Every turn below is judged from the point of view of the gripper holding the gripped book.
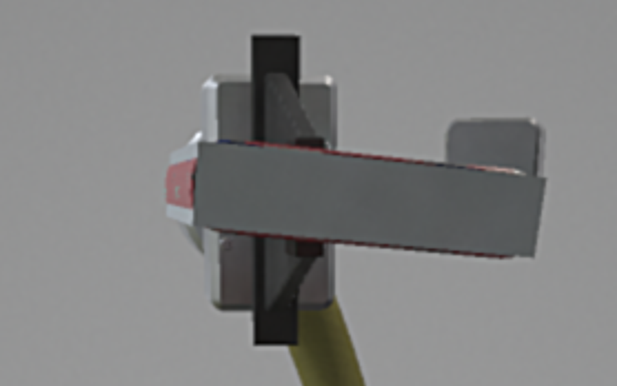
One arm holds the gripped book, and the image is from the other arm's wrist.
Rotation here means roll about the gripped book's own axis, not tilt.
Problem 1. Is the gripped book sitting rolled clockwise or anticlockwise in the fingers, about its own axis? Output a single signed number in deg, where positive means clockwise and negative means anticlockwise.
-5
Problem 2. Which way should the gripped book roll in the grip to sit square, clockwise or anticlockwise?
clockwise
